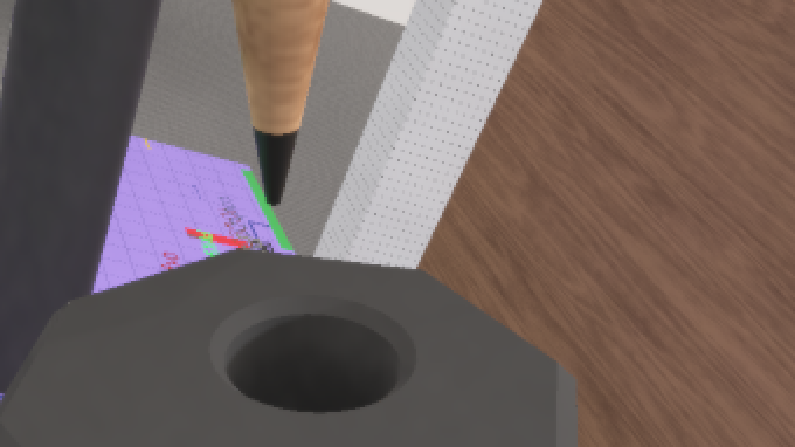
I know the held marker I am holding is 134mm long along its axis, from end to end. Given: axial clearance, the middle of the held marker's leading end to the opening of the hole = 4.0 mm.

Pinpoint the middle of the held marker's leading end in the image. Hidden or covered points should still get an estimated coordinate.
[273, 201]
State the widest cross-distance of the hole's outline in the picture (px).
178 px
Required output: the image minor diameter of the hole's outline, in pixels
100 px
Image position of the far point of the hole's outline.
[313, 302]
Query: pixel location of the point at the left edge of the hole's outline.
[224, 346]
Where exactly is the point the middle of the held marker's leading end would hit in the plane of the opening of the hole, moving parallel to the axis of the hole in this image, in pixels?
[272, 241]
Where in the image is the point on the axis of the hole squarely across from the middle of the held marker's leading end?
[315, 308]
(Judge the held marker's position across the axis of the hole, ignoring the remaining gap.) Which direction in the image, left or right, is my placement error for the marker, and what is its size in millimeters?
Left, 4.1 mm
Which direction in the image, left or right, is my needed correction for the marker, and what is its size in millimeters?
Right, 4.1 mm
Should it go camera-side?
Yes.
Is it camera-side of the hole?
No.
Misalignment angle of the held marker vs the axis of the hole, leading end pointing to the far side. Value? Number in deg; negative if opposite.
0
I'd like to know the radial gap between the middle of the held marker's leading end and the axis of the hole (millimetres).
18.9 mm
